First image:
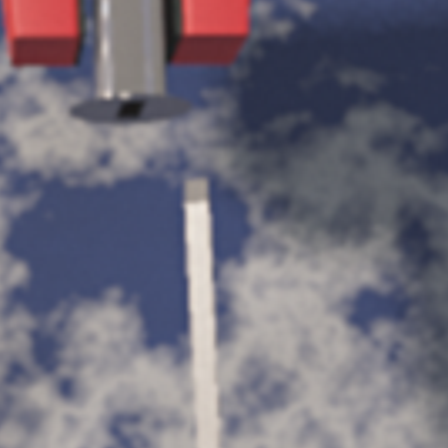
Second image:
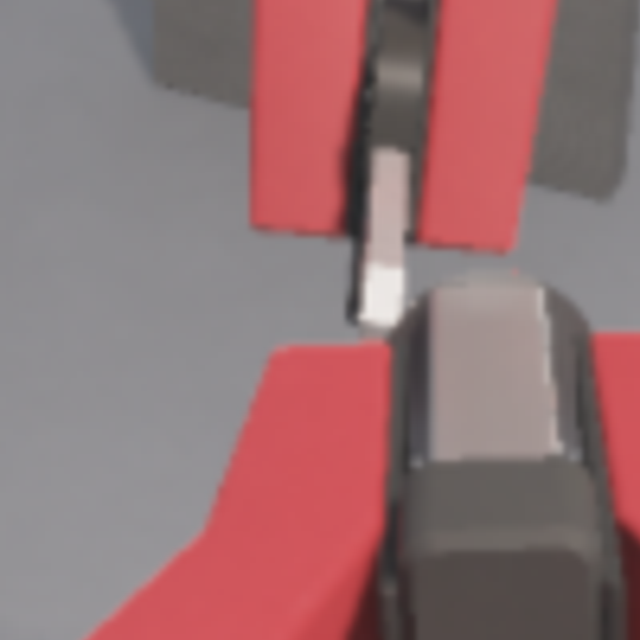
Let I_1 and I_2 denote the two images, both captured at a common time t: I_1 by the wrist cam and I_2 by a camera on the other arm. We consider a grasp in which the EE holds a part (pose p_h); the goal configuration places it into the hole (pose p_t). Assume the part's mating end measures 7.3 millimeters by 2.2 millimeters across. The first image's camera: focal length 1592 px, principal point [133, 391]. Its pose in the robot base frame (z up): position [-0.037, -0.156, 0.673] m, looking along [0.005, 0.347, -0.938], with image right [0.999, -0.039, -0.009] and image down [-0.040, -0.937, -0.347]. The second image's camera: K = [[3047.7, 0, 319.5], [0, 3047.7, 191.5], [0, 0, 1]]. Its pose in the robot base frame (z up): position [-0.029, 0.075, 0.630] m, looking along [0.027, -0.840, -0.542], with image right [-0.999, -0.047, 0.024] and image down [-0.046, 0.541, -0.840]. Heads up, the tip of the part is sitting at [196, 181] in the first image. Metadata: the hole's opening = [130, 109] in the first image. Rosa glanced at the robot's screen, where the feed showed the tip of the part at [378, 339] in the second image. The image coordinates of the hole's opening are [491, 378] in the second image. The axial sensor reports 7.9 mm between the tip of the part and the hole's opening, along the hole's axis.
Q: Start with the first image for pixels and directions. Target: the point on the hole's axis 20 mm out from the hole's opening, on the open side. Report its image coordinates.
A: [138, 296]
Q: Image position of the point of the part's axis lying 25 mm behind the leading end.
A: [208, 415]
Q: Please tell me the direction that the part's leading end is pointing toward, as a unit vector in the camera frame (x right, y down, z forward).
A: [-0.05, -1.00, 0.07]
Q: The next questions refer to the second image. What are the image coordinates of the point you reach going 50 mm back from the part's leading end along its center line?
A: [387, 124]
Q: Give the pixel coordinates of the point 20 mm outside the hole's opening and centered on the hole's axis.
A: [486, 274]
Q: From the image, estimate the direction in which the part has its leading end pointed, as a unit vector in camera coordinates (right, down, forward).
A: [-0.03, 0.28, -0.96]
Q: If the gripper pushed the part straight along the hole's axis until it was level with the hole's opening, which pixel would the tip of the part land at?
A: [375, 382]
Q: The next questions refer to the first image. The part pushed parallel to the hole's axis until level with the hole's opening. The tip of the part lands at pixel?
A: [193, 108]
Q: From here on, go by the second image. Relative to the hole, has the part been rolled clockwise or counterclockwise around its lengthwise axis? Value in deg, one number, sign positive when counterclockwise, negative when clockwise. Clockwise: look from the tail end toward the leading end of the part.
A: +10
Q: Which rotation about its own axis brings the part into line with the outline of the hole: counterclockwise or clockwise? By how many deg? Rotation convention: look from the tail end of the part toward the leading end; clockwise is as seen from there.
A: clockwise, 10 degrees
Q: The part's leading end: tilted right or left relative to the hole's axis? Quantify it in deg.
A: 0 degrees
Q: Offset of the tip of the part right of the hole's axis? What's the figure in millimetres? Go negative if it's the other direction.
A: -7
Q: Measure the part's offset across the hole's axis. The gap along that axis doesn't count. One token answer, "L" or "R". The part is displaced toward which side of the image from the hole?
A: L
